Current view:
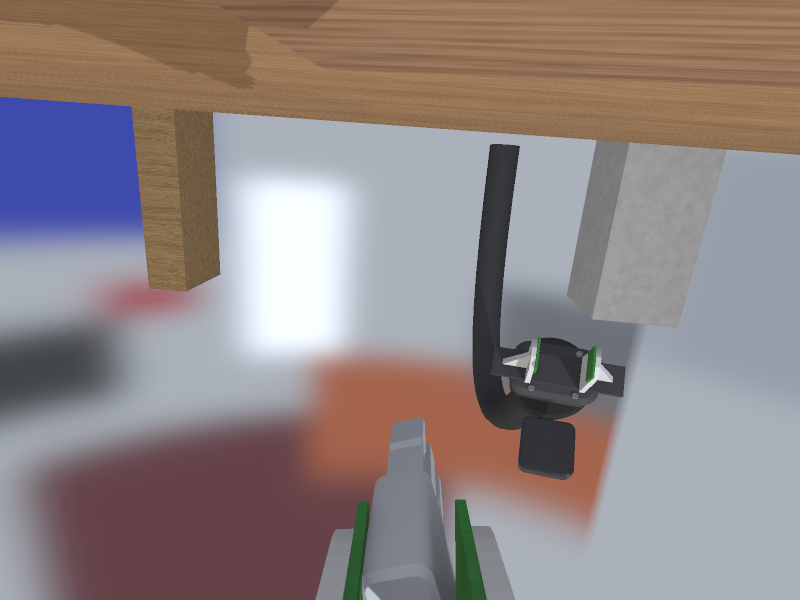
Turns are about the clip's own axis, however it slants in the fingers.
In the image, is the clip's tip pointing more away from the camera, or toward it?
away

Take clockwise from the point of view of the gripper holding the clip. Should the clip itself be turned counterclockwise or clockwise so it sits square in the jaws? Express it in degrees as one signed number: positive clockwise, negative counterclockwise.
13

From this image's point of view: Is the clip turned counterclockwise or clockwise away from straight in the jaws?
counterclockwise
